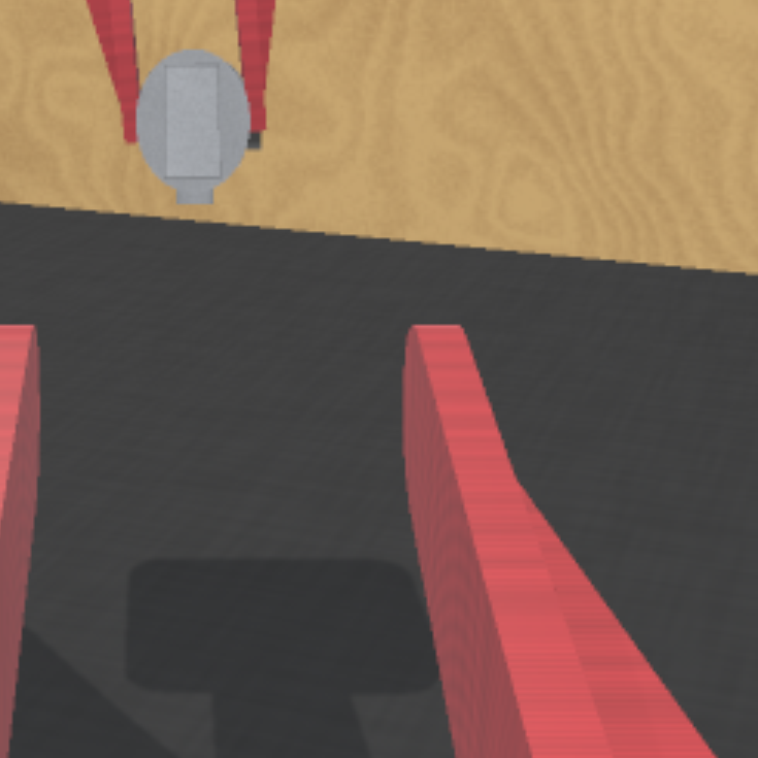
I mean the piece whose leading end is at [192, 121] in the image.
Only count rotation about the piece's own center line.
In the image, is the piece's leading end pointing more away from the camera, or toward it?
toward
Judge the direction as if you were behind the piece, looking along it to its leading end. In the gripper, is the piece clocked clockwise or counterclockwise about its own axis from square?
counterclockwise
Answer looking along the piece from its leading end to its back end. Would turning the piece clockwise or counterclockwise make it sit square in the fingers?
counterclockwise
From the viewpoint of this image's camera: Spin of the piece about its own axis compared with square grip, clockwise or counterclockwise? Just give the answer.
clockwise
